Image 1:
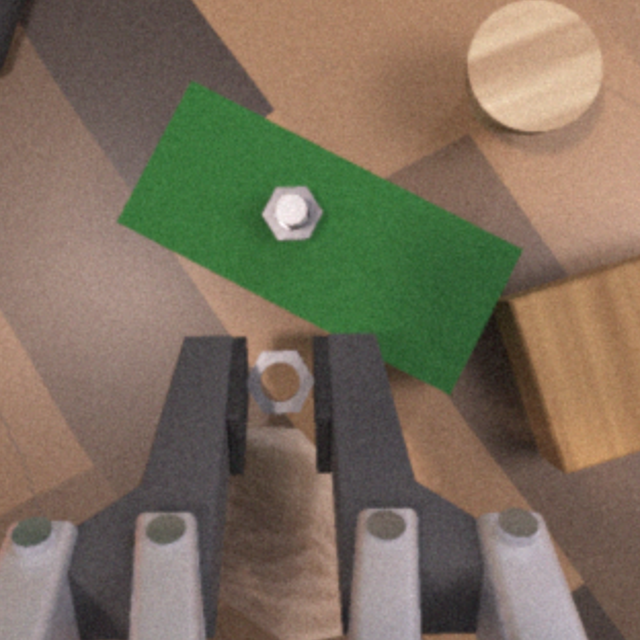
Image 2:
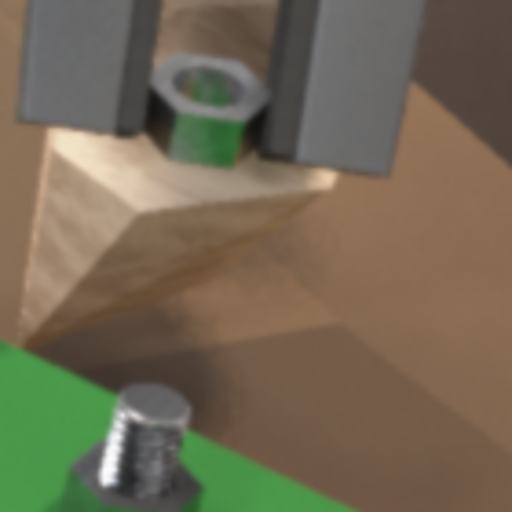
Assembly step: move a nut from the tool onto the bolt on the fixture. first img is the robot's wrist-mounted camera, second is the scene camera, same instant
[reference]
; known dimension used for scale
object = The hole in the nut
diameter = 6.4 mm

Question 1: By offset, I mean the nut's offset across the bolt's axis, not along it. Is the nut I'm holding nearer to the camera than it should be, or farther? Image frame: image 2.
It's farther than it should be.
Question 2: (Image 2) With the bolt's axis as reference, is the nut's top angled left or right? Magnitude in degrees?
1° left
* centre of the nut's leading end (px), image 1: [280, 380]
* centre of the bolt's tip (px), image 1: [291, 209]
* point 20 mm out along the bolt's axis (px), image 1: [287, 195]
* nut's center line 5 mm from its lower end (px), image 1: [280, 382]
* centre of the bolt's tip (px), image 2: [155, 402]
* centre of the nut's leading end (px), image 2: [198, 136]
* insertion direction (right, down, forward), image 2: [-0.12, 0.86, 0.49]
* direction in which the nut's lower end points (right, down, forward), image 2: [-0.10, 0.84, 0.53]
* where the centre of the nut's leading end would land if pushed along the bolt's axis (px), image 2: [178, 220]
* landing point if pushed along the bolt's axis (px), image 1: [283, 375]
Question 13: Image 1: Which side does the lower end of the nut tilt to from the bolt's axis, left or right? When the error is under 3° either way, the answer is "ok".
ok
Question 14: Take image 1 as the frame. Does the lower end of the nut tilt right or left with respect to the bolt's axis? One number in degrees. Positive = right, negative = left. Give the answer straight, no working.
-1
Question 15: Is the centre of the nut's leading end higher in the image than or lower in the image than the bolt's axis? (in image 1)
lower
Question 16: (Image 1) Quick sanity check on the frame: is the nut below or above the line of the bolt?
Below
